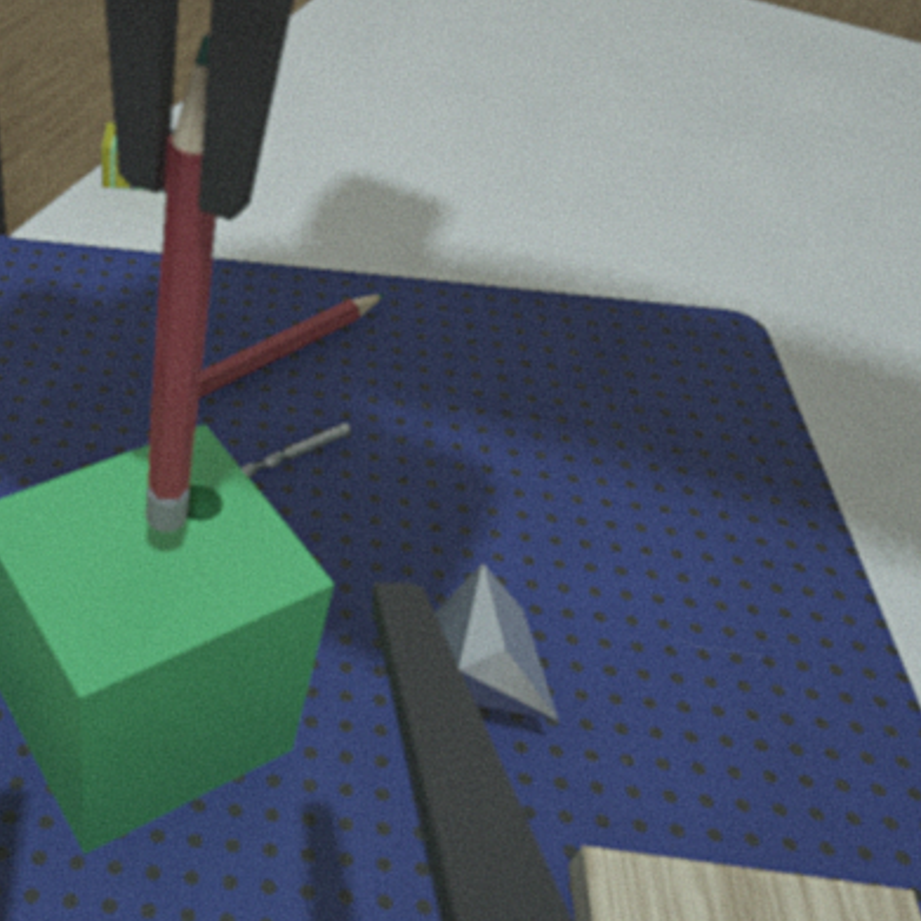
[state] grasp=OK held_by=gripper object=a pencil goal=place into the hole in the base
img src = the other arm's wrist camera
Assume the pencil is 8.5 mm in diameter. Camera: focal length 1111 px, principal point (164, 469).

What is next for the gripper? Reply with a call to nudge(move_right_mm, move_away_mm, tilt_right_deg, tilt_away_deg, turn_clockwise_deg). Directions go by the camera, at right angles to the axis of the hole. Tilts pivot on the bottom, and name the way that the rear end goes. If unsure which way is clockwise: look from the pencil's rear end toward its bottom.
nudge(6.9, 13.1, -1, 1, 0)
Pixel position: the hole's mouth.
(199, 502)
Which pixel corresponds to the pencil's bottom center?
(165, 518)
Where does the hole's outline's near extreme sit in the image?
(197, 521)
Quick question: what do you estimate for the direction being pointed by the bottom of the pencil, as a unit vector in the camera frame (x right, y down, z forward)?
[-0.05, 0.67, 0.74]
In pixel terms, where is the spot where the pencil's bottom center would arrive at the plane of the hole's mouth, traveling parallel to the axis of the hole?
(163, 546)
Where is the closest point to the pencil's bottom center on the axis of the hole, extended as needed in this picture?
(201, 475)
